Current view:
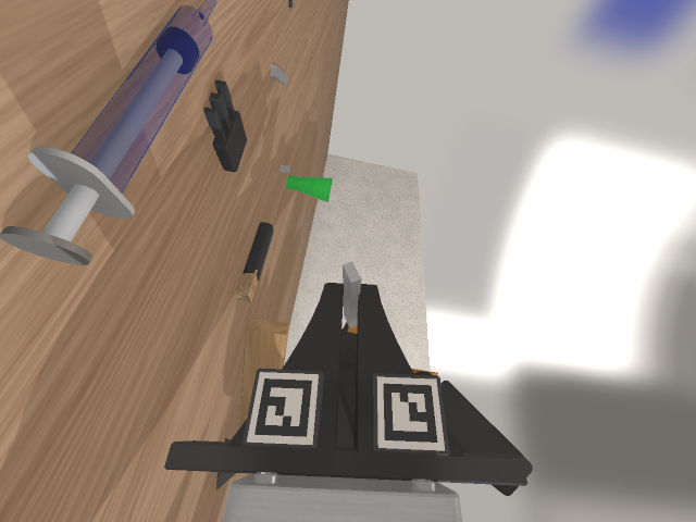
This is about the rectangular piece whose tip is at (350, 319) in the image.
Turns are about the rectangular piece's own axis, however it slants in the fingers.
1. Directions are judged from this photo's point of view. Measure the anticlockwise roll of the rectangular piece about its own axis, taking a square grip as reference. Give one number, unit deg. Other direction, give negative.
+25

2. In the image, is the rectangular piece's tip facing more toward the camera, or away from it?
Away
